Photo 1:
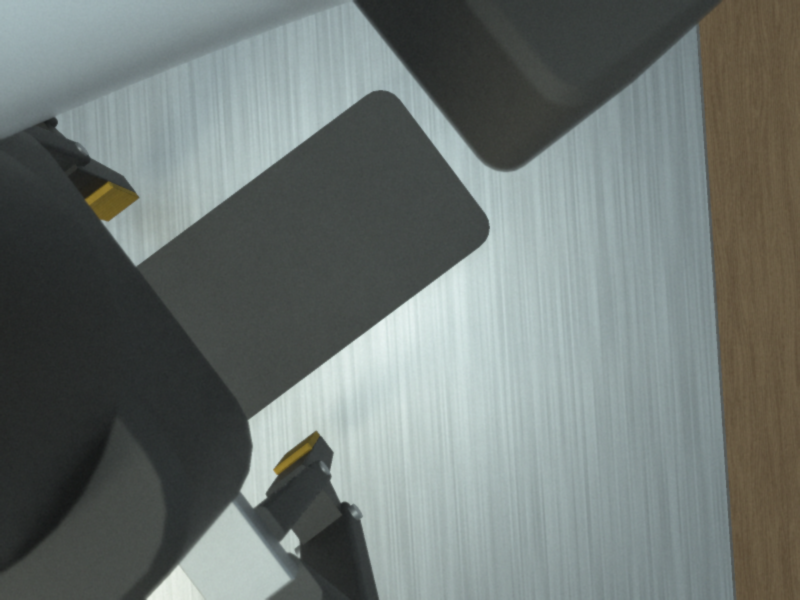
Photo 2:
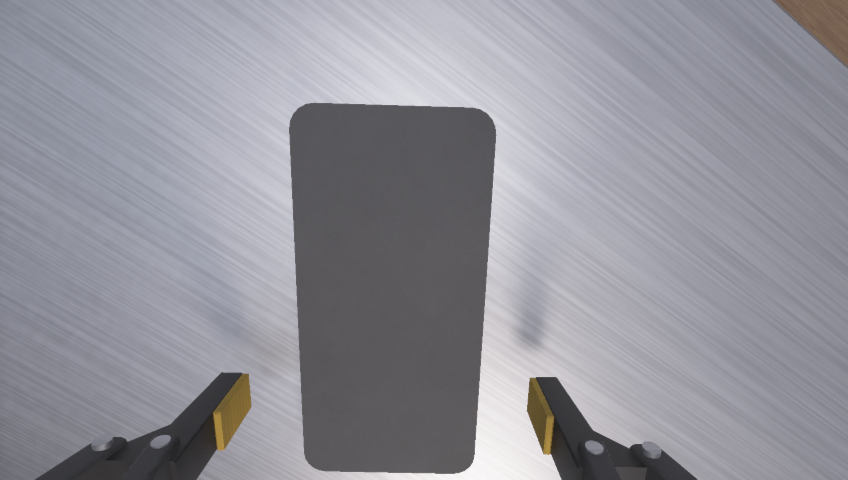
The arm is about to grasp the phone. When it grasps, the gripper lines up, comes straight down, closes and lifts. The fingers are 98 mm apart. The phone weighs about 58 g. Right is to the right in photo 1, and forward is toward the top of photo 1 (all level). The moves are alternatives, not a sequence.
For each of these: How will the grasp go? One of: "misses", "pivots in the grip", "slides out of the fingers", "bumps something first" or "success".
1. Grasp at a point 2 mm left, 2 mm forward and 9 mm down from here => success
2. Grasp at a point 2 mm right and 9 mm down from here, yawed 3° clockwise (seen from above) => success
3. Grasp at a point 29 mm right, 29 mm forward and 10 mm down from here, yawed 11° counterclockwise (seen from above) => success
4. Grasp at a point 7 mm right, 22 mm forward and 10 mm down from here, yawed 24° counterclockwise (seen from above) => bumps something first
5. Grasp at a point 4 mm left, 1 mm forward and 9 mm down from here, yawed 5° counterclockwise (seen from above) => success
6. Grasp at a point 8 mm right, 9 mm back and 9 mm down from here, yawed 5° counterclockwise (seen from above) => success
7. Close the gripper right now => misses
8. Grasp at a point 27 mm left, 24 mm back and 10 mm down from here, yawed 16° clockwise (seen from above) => slides out of the fingers
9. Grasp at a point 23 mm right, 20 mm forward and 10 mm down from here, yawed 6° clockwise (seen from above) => success
